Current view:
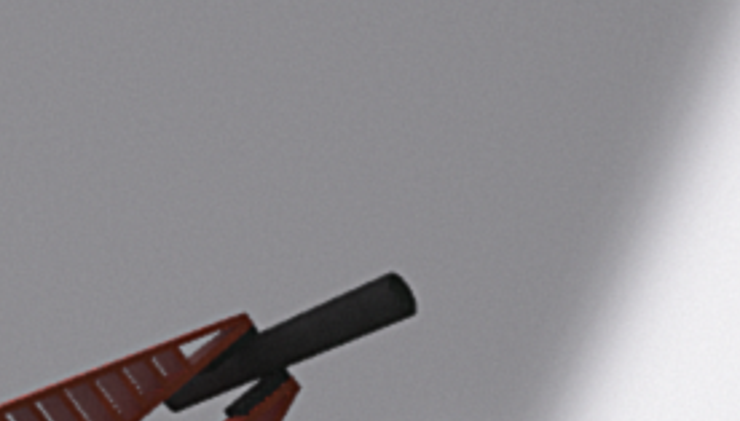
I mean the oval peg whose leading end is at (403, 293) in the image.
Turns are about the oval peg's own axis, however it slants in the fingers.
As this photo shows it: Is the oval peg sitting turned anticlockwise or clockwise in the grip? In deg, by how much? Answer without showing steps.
Clockwise, 8 degrees
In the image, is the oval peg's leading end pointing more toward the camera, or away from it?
Toward
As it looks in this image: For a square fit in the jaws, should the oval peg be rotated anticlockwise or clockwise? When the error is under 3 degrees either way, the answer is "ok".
Anticlockwise
